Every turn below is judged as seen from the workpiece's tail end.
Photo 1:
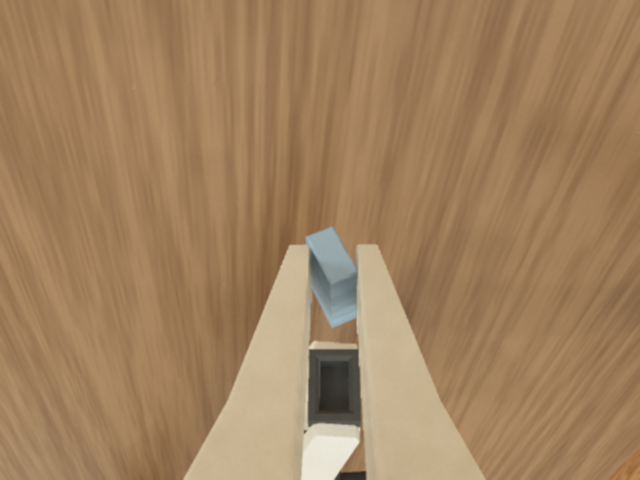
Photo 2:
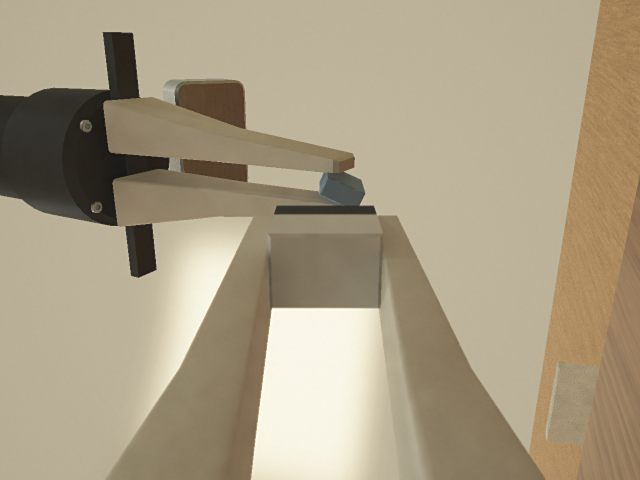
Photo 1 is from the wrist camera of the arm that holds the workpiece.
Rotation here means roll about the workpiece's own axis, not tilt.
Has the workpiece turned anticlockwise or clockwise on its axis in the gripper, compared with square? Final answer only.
anticlockwise
